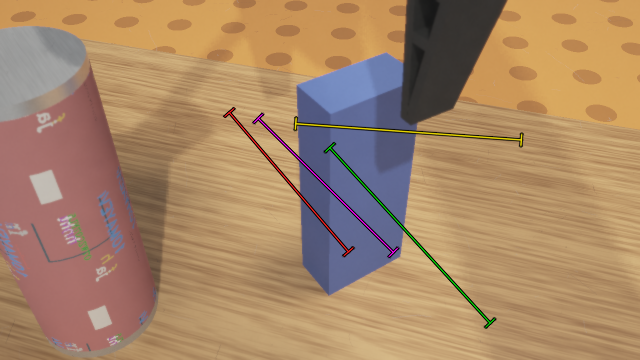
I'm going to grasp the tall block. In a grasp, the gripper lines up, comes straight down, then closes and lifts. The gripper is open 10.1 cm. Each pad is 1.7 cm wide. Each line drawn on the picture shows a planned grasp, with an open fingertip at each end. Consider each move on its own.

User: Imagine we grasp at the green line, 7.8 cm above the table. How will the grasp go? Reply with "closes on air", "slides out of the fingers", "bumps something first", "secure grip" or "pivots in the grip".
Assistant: bumps something first

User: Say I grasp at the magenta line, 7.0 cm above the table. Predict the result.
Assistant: It's held firmly, and lifts cleanly.
